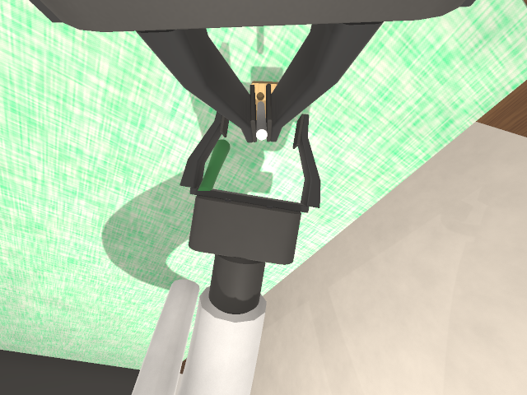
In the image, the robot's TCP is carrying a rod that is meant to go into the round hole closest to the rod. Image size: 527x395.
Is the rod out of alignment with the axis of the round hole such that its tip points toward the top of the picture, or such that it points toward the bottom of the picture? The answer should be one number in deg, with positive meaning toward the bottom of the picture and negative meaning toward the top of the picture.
0
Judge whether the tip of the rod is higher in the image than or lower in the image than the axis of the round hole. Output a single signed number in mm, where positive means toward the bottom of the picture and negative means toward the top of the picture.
0.7
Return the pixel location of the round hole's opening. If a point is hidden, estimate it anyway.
(260, 96)
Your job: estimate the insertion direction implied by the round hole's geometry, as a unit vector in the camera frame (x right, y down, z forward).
[0.00, -0.56, 0.83]
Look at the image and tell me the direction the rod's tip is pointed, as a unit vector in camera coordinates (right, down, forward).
[0.00, -0.56, 0.83]
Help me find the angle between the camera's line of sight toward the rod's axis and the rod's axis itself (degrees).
12
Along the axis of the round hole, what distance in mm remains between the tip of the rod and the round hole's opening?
Can't tell exactly when looking along the axis: probably 28 to 50 mm. A side view would settle it.
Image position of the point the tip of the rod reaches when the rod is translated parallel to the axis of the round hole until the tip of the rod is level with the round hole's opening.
(260, 97)
